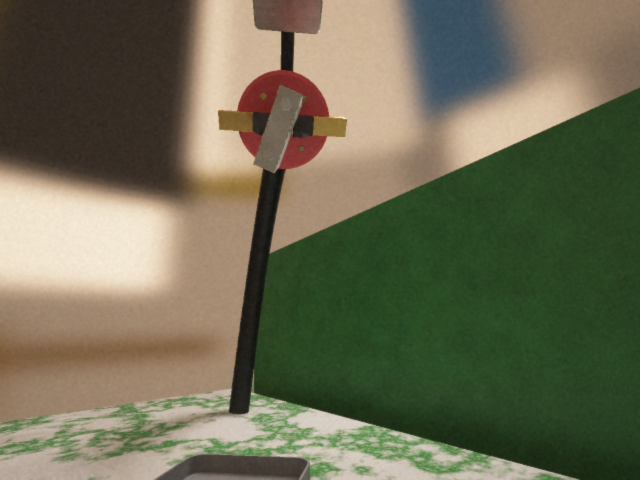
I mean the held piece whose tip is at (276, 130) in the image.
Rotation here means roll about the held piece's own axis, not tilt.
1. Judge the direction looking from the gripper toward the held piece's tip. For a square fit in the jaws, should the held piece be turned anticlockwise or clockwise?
Clockwise
